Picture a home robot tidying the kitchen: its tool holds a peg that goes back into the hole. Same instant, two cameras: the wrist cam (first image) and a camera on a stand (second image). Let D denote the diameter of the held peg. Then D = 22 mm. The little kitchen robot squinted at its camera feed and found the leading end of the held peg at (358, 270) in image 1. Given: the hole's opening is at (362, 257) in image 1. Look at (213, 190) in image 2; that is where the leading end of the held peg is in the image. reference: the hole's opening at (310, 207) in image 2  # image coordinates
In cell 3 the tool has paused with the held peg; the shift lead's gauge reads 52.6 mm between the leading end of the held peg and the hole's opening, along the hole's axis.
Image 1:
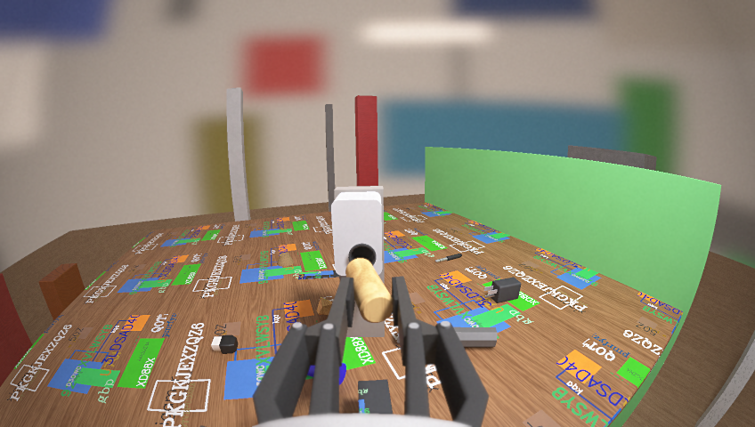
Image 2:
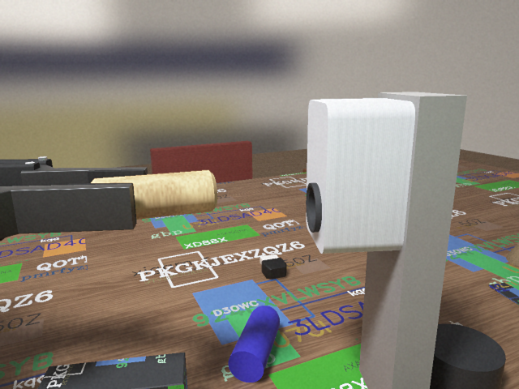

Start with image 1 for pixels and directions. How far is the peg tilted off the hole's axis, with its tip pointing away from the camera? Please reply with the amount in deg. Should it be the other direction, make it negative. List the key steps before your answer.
Tip at (358, 270)
50 mm back along its center line: (374, 301)
If it were straight, that would be at (354, 304)
The difference has a component of 3.2 px closer to the camera
At about 1.32 px/mm, that's 3.2 / 1.32 = 2.4 mm
Its tail end leans asin(2.4 / 50) = 3° that way, so its tip points farther from the camera
So: 3

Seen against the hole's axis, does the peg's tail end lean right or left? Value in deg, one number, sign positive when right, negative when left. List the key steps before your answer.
Tip at (358, 270)
50 mm back along its center line: (374, 301)
If it were straight, that would be at (354, 304)
The difference has a component of 19.5 px right
At about 1.59 px/mm, that's 19.5 / 1.59 = 12.3 mm
Its tail end leans asin(12.3 / 50) = 14° that way, so its tip points left
So: 14

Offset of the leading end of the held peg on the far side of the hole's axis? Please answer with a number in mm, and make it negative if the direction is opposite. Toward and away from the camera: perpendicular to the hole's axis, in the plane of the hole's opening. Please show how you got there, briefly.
Image 1: tip at (358, 270), hole at (362, 257)
Image 2: tip at (213, 190), hole at (310, 207)
Let g be the gap along the axis, d the offset away from image 1's camera, and s the offset to the right in image 1
s ≈ -1.5 mm
In image 1 it looks 10.2 mm out along the axis: 0.39 g + 0.92 d + 0.01 s = 10.2
In image 2 it looks 50.8 mm out along the axis: 0.98 g + 0.09 d - 0.18 s = 50.8
Solving: g = 52.6 mm, d = -11.2 mm
So: -11.2
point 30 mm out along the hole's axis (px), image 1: (360, 270)
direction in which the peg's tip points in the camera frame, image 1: [-0.25, -0.22, 0.94]
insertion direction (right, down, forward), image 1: [0.00, -0.24, 0.97]
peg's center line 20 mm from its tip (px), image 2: (175, 194)
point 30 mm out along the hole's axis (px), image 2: (256, 209)
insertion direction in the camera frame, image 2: [1.00, -0.03, 0.06]
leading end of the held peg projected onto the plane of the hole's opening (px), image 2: (311, 187)
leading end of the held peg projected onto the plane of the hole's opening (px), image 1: (362, 246)

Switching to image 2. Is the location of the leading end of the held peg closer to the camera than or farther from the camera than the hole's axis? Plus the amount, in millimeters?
3.6 mm closer

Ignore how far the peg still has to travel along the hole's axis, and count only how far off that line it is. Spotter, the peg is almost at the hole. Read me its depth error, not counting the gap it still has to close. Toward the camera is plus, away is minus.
+3.6 mm
